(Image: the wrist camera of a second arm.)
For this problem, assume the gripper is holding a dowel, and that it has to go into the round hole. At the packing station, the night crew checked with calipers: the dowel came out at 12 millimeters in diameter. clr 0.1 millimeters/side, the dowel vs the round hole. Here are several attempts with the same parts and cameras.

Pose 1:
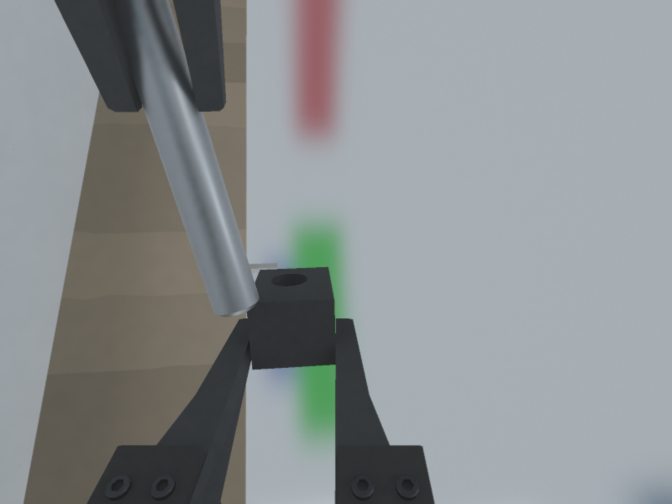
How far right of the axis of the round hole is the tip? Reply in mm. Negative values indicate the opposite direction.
-15
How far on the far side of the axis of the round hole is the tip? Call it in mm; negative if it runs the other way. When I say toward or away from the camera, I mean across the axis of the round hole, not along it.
-22
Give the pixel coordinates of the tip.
[238, 308]
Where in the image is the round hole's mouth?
[289, 279]
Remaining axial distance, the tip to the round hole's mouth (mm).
1 mm

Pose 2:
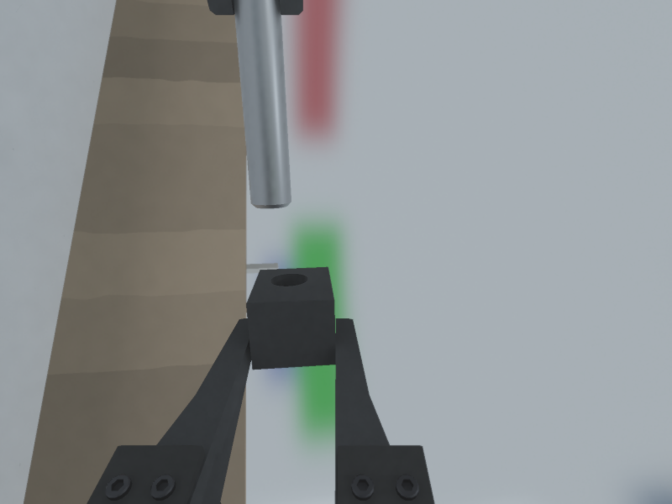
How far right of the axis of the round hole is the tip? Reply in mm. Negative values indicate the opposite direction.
-4
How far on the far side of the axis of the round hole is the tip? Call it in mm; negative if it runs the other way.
-4
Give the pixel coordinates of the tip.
[271, 206]
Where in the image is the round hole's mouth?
[289, 279]
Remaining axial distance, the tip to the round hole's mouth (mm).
25 mm

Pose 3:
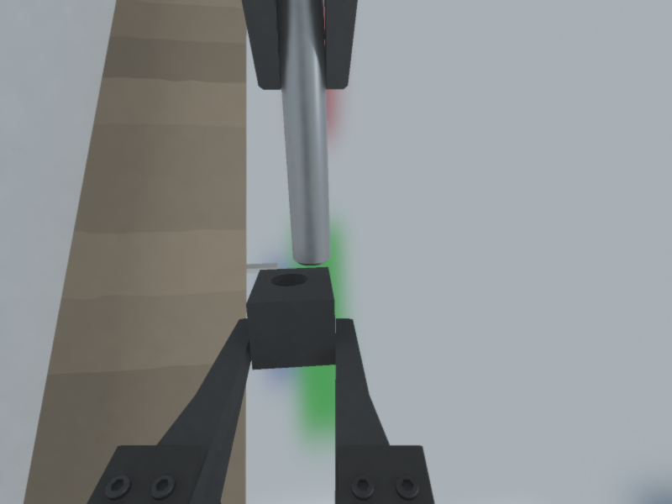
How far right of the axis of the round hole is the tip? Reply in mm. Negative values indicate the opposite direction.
8
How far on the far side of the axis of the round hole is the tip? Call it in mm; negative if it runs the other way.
-2
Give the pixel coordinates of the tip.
[312, 260]
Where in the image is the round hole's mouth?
[289, 279]
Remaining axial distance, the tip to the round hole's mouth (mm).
7 mm
